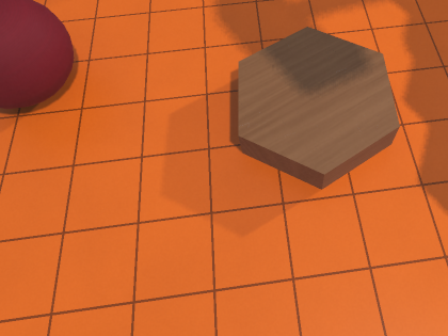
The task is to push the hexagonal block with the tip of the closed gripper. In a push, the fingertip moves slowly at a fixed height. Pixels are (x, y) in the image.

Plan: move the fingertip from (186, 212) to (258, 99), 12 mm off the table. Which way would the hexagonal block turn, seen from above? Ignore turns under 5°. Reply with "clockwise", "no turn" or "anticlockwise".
clockwise

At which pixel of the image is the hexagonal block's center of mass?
(314, 102)

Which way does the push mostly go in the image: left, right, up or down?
up
